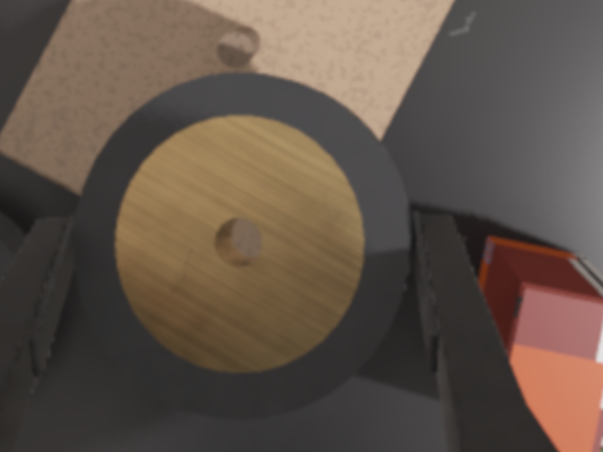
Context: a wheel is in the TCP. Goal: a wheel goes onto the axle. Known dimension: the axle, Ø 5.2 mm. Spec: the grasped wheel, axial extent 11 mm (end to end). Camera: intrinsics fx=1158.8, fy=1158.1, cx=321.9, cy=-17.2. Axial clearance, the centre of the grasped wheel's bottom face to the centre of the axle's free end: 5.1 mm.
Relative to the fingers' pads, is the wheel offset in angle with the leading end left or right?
right
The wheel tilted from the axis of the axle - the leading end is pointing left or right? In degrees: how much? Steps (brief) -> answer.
Leading end at (253, 234)
10 mm back along its center line: (240, 241)
If it were straight, that would be at (249, 251)
The difference has a component of 9.8 px left
At about 7.81 px/mm, that's 9.8 / 7.81 = 1.3 mm
Its back end leans asin(1.3 / 10) = 7° that way, so its leading end points right
Final answer: right, 7°
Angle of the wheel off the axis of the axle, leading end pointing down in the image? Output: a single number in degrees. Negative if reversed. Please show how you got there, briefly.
Leading end at (253, 234)
10 mm back along its center line: (240, 241)
If it were straight, that would be at (249, 251)
The difference has a component of 9.8 px up in the image
At about 7.81 px/mm, that's 9.8 / 7.81 = 1.3 mm
Its back end leans asin(1.3 / 10) = 7° that way, so its leading end points down in the image
Final answer: 7
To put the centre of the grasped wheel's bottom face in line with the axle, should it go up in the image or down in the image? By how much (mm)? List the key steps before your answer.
Leading end at (253, 234), axle at (235, 49)
Gap along the axis ≈ 5.1 mm
Pushed straight on, it lands at (255, 227)
Its miss has a component of 177.4 px down in the image
Scale that way ≈ 7.09 px/mm
Offset = 177.4 / 7.09 = 25.0 mm
Final answer: up, 25.0 mm
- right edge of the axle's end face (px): (253, 49)
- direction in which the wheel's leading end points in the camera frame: [0.11, 0.13, 0.99]
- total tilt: 10°
